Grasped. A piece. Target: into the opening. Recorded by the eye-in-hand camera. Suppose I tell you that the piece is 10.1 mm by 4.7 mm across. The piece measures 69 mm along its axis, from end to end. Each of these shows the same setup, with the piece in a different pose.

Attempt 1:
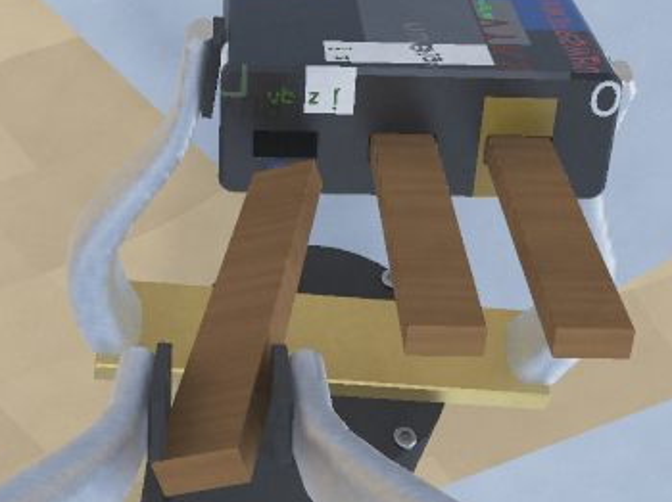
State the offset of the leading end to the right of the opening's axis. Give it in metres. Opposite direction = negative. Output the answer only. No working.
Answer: 0.000
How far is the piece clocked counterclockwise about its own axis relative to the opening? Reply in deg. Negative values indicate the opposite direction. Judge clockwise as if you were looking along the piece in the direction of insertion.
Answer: 20.7
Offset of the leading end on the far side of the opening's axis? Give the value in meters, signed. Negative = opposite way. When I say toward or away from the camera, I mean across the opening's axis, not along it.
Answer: 0.002
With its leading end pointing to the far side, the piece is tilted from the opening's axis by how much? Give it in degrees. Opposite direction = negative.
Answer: 3.2
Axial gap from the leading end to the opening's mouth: 0.008 m

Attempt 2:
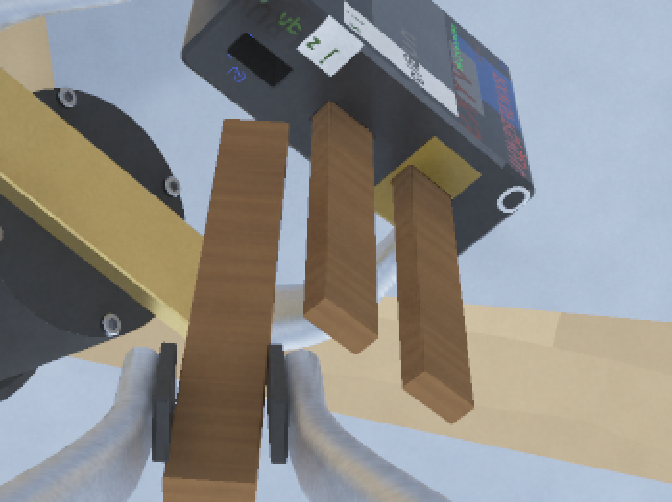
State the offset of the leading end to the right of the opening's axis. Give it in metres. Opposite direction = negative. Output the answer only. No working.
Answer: 0.001
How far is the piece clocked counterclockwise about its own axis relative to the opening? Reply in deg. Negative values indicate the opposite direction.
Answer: 39.7
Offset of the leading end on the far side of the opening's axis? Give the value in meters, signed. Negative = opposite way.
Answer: 0.001
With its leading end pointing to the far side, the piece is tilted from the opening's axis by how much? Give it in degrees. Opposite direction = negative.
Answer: -2.2
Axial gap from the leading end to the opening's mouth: 0.020 m

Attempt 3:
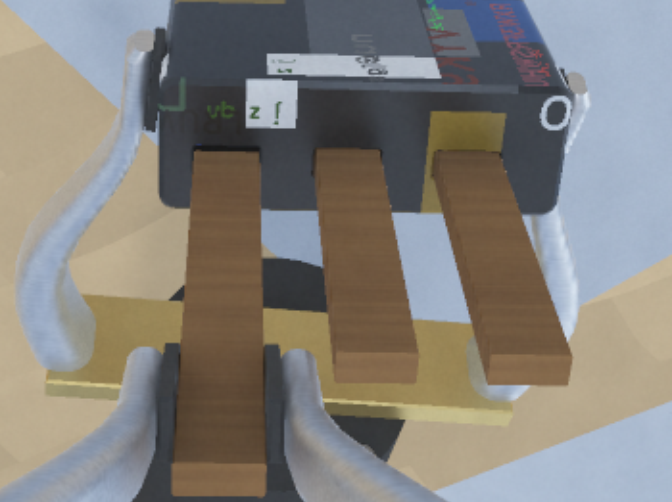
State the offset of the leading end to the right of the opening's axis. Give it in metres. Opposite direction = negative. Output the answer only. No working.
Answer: 0.000
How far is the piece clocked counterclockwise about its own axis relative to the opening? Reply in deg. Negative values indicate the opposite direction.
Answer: 0.0
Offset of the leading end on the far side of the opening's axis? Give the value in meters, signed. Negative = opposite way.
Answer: 0.000
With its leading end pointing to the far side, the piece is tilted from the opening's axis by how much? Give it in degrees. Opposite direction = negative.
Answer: 0.0
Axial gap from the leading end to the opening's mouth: 0.001 m

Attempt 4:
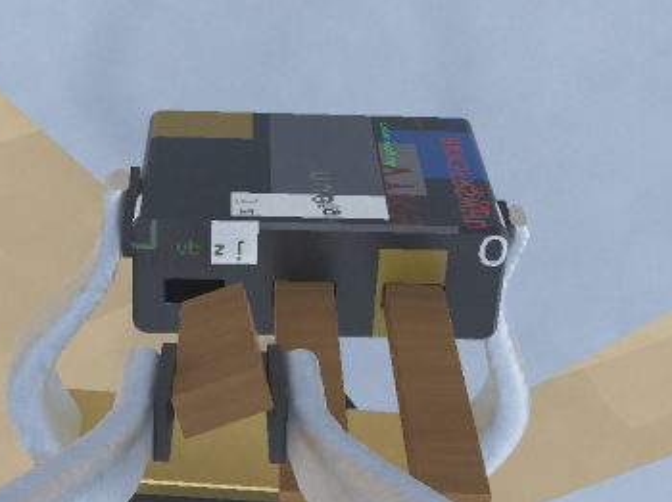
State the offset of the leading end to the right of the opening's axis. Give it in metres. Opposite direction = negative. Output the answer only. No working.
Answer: 0.004
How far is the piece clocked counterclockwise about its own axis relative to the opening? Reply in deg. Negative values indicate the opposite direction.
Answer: 19.9
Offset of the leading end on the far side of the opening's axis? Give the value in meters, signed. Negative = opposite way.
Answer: -0.007
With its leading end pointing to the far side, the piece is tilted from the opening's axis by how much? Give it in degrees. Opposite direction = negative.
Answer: 26.2
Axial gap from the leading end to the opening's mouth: 0.014 m

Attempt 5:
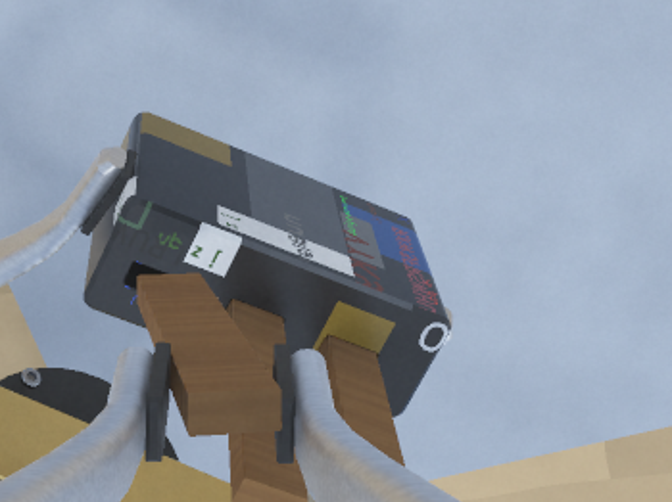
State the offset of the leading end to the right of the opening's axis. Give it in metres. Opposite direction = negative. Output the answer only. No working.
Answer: 0.002
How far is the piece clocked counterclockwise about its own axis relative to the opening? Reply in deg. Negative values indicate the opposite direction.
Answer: 23.3
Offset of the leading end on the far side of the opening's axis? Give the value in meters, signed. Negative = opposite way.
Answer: -0.010
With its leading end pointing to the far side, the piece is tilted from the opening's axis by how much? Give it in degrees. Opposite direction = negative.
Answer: 17.9
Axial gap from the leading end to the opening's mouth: 0.020 m

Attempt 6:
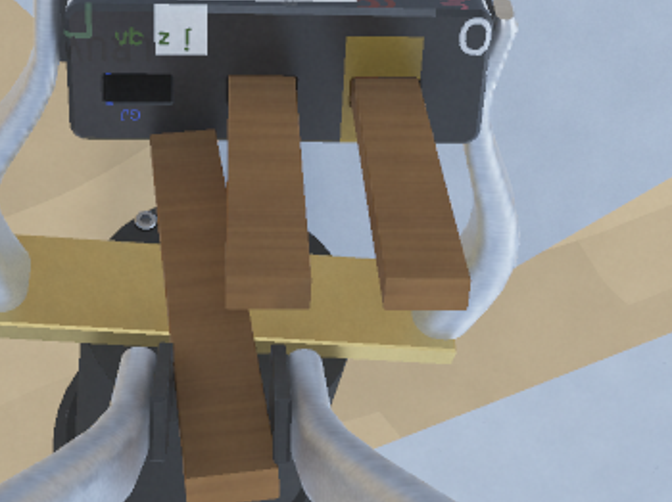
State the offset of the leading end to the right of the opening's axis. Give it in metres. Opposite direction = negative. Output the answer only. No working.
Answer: 0.008
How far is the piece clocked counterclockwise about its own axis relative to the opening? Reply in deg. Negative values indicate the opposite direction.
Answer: 2.8
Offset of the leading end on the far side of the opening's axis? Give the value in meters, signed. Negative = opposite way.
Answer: 0.008
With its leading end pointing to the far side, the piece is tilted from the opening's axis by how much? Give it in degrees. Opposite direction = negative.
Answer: -1.7
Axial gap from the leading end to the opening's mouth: 0.002 m

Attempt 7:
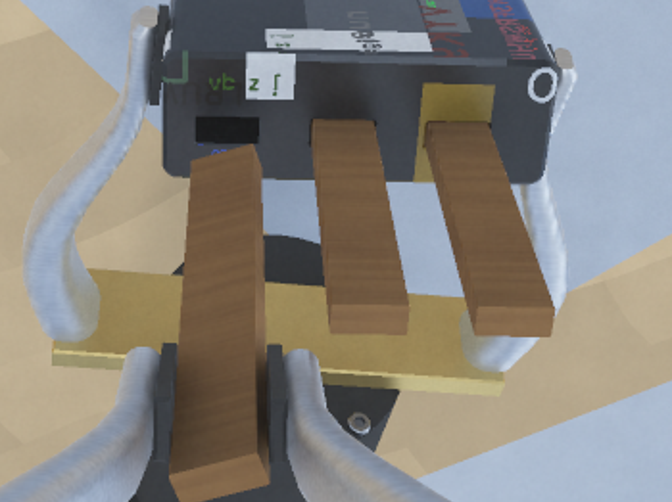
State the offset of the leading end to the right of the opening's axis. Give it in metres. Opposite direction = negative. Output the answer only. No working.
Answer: 0.000
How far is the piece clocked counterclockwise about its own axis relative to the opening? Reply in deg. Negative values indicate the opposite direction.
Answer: 19.3
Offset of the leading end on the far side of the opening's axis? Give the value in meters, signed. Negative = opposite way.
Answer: 0.000
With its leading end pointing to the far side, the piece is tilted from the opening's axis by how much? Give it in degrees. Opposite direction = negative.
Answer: 0.0
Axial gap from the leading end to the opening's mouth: 0.011 m

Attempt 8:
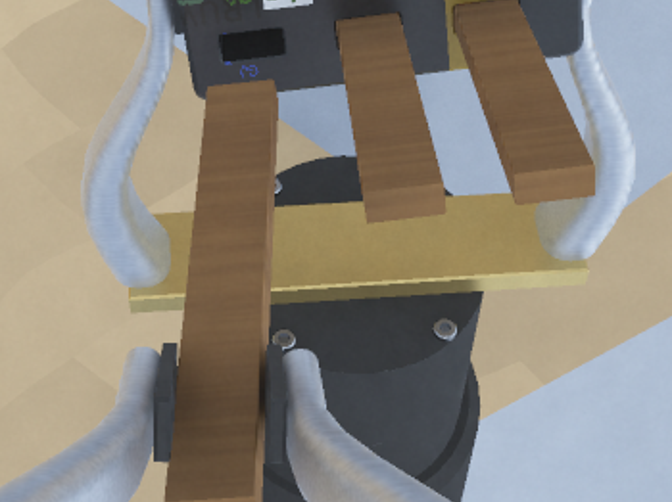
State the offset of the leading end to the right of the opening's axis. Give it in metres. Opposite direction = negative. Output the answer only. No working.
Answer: -0.002
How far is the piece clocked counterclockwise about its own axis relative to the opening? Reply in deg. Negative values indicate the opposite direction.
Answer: 2.4
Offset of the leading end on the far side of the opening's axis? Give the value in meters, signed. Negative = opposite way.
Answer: 0.000
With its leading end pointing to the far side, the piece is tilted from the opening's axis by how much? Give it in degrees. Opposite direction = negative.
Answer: -13.5
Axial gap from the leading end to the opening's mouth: 0.016 m
